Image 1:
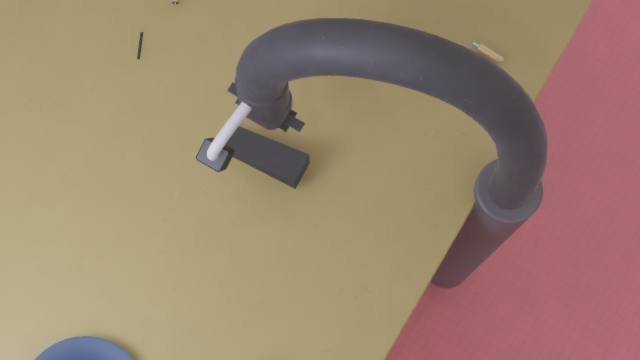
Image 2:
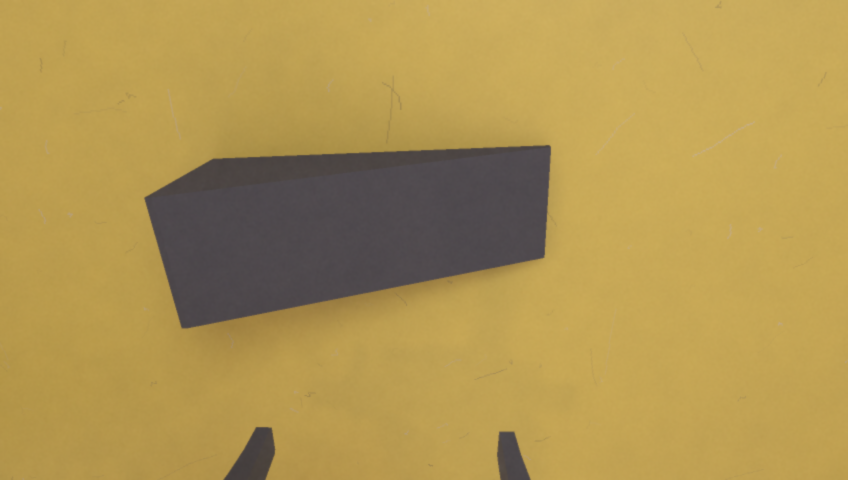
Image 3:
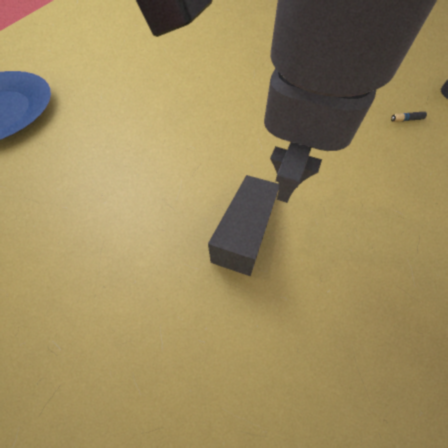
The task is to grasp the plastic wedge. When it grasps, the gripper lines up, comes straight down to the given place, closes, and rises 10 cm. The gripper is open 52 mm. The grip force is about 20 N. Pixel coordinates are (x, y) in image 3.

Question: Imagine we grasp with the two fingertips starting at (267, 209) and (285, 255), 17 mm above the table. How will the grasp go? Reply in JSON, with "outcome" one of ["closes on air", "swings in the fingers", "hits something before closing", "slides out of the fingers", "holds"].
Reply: {"outcome": "hits something before closing"}
